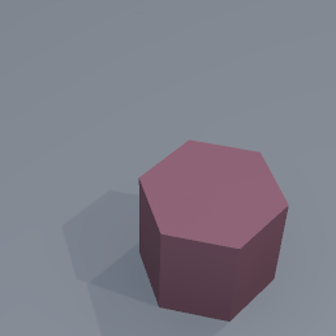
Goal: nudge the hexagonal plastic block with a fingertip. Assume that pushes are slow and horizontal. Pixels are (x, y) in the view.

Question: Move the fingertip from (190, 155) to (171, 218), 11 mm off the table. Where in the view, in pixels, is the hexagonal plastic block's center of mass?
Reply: (209, 230)

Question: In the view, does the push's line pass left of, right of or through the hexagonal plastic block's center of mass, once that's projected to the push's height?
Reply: Left of it

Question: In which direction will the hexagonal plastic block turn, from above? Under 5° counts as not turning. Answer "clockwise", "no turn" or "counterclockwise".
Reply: counterclockwise
